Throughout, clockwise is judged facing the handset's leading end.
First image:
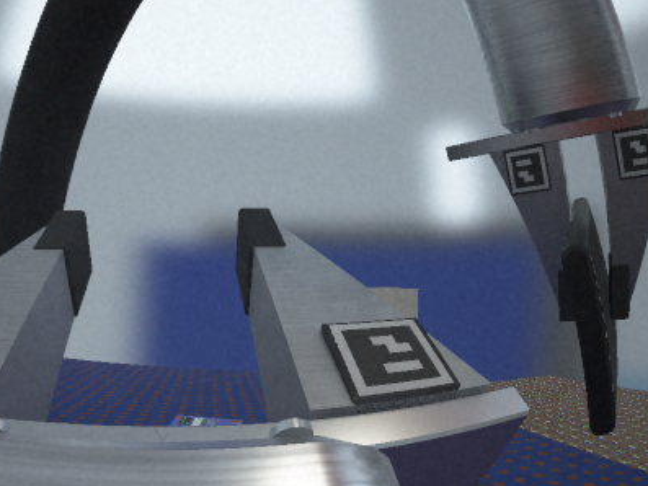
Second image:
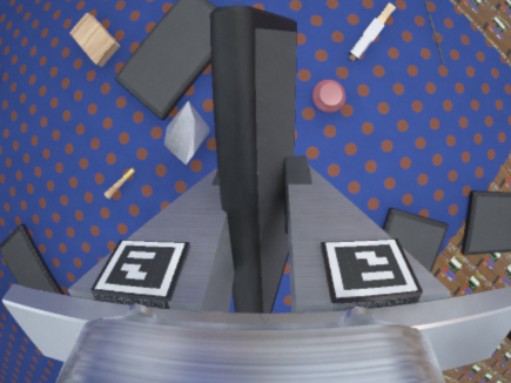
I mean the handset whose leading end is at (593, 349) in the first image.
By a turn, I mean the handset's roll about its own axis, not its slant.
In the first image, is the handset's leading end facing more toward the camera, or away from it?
toward

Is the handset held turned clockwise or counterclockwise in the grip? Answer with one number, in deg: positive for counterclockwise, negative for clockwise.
12

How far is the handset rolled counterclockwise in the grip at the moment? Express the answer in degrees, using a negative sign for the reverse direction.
12
